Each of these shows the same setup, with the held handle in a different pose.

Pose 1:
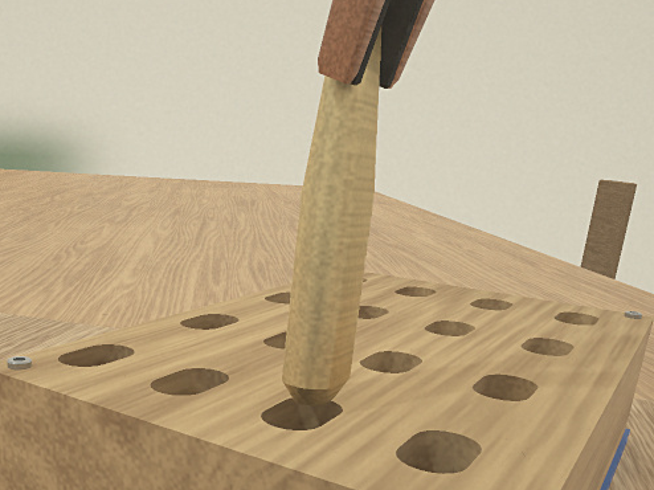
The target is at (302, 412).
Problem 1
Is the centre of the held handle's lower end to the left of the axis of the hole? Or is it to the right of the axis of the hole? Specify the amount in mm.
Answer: right, 2 mm

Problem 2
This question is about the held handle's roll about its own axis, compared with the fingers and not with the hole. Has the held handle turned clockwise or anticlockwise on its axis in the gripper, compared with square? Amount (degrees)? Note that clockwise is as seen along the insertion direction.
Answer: 0°

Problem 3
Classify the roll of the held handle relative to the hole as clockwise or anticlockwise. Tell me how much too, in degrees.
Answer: anticlockwise, 3°

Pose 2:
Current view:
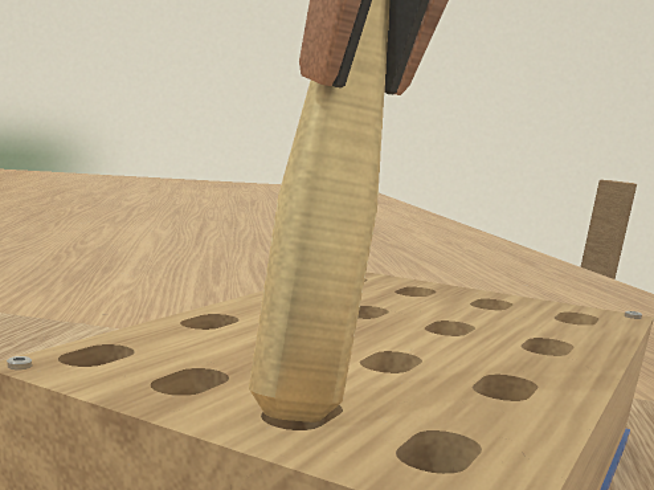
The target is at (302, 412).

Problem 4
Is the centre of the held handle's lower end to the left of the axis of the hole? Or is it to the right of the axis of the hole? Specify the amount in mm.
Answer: left, 2 mm

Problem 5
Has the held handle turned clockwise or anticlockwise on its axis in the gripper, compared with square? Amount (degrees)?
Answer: clockwise, 31°

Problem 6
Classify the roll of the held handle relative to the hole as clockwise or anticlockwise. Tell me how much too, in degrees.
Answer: clockwise, 44°

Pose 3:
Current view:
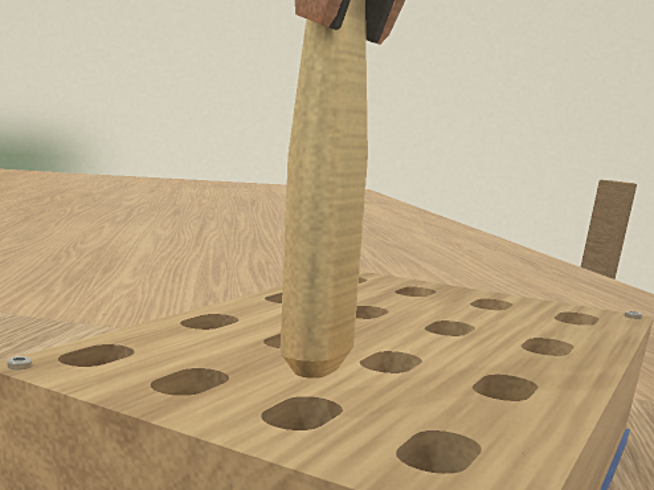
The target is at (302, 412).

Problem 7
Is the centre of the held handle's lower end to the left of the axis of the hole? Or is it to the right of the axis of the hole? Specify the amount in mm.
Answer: right, 2 mm

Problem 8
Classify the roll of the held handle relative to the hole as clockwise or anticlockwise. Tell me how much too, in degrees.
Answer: 0°

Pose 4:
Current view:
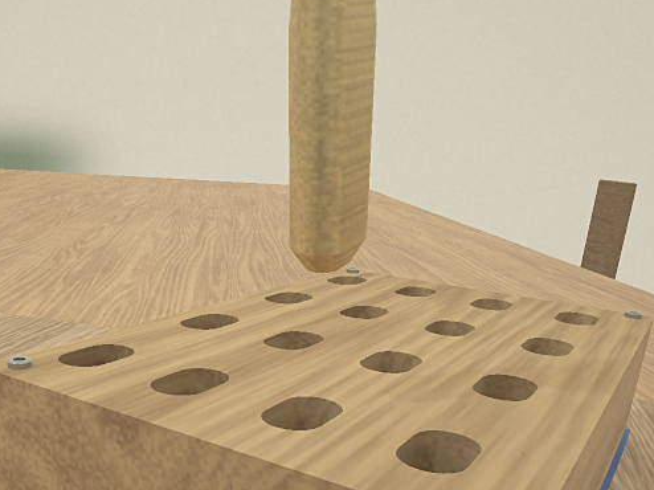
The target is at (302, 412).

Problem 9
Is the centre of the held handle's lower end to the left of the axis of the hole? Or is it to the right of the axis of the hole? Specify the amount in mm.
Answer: right, 2 mm

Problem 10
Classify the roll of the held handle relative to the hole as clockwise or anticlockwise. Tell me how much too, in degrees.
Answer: clockwise, 1°

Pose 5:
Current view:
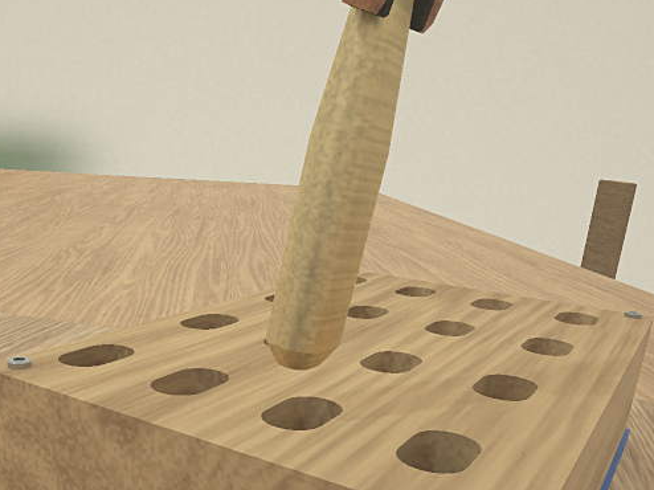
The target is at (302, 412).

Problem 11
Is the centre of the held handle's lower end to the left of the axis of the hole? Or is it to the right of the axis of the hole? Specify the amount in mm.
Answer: left, 2 mm

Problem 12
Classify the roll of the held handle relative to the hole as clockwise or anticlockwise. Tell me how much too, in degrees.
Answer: 0°

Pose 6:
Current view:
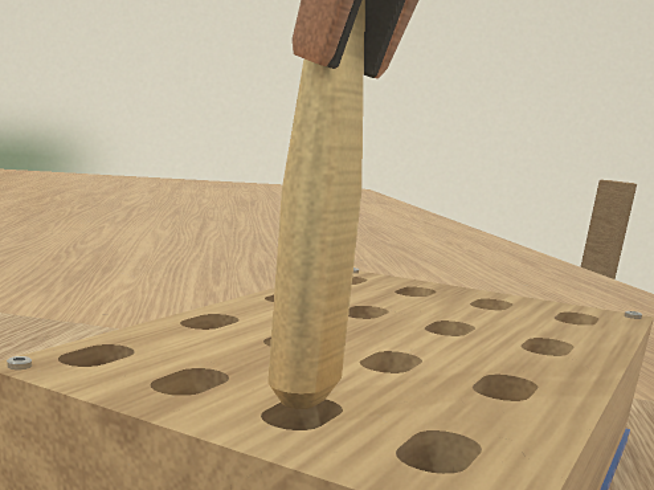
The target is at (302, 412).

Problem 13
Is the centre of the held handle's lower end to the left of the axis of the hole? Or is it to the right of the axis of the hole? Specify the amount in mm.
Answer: 0 mm

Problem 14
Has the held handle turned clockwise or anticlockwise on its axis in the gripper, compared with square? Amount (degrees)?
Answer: 0°

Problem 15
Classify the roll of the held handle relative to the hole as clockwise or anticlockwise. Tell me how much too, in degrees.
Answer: 0°

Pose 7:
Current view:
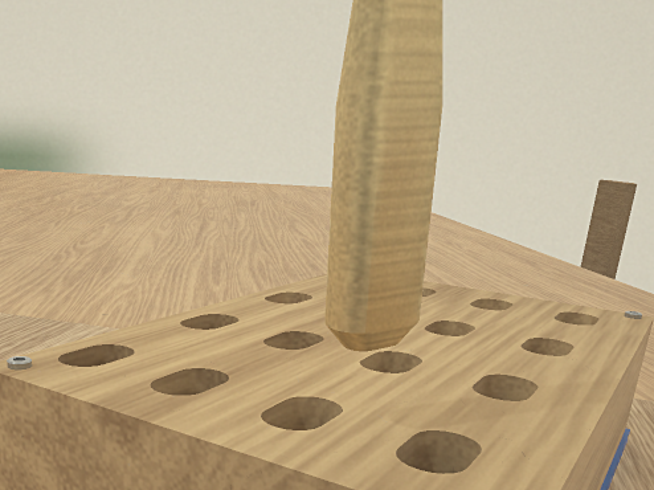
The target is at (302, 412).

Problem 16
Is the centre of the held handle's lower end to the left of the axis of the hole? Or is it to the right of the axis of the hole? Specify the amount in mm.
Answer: right, 10 mm

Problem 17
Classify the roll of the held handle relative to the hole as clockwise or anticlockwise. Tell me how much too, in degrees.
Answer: clockwise, 27°

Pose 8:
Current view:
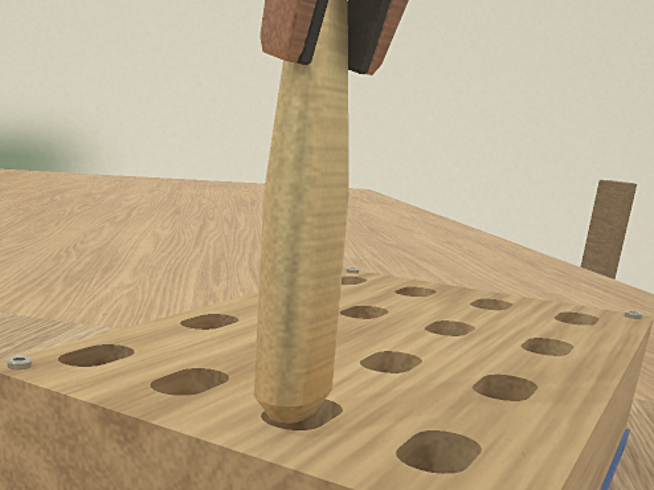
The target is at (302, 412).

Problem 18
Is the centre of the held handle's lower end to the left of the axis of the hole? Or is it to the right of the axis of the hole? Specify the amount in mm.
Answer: left, 2 mm

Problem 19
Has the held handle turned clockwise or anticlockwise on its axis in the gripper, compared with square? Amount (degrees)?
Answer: anticlockwise, 9°

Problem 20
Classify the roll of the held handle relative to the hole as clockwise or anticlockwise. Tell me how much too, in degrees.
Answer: clockwise, 1°
